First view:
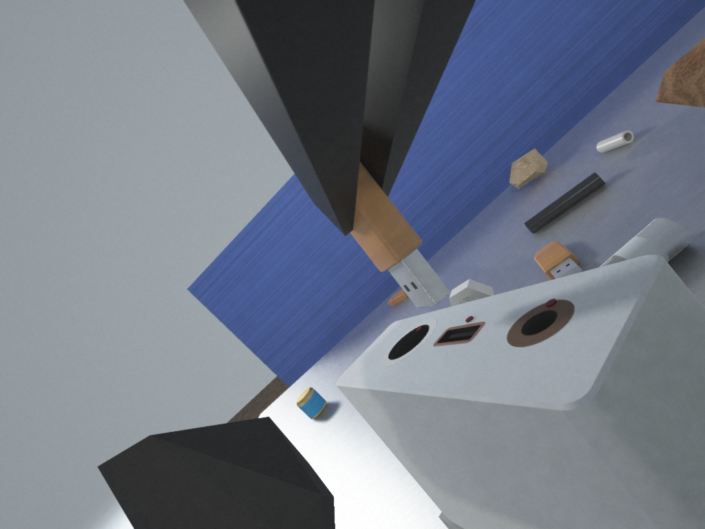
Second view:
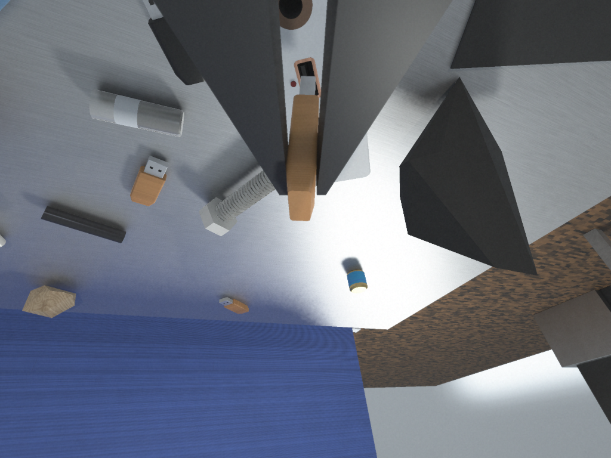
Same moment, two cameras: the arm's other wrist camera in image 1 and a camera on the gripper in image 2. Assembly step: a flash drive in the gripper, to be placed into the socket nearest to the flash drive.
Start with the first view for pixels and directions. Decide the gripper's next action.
Swing the flash drive's back end 4.5° toward the camera, pivoting on its leading end. Turn it 13.8° counterclockwise, as seen from its back end. Move the flash drive 1 mm left and 1 mm away from the camera. Then slide it straight in.
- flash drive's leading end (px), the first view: (433, 301)
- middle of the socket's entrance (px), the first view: (457, 334)
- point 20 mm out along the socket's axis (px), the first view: (402, 267)
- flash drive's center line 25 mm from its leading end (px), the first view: (365, 213)
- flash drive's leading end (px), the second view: (307, 93)
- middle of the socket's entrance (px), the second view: (308, 80)
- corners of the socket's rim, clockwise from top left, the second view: (296, 64), (311, 60), (318, 95), (305, 98)
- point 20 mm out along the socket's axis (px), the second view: (308, 115)
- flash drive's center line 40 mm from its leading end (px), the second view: (300, 193)
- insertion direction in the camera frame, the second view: [0.00, -0.82, 0.58]
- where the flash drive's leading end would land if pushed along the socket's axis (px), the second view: (307, 77)
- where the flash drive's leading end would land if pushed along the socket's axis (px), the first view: (460, 334)
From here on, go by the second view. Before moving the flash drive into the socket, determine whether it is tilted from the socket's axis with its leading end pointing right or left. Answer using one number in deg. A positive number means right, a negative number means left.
3.1
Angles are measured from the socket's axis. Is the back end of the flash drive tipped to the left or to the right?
left
